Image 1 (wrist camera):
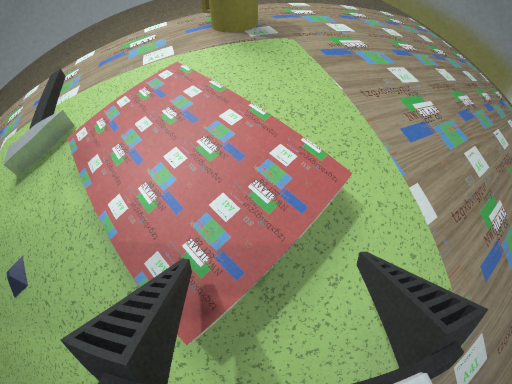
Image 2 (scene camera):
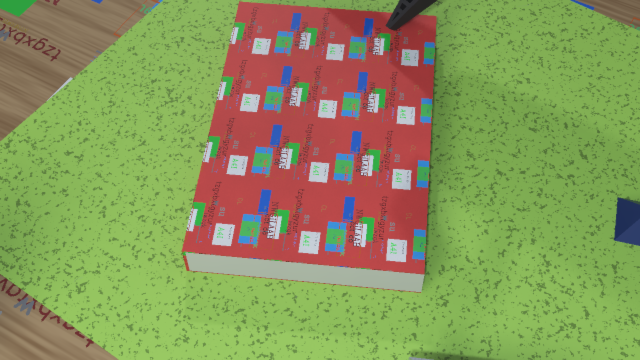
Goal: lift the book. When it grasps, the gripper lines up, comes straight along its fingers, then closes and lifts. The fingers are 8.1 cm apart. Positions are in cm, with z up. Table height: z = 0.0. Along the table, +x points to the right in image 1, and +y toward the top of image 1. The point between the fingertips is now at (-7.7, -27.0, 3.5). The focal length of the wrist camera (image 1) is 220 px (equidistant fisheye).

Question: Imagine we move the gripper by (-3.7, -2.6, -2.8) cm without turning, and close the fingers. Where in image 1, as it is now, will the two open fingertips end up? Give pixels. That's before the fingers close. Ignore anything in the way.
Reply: (145, 306) and (279, 313)

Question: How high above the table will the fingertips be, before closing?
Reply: 0.7 cm

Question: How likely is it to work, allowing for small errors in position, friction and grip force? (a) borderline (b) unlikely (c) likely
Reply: b

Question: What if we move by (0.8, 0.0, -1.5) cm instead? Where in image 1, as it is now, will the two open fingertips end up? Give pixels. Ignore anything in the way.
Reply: (213, 270) and (359, 262)

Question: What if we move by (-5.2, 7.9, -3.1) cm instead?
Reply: (151, 163) and (254, 159)

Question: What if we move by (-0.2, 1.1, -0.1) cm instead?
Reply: (188, 244) and (350, 239)
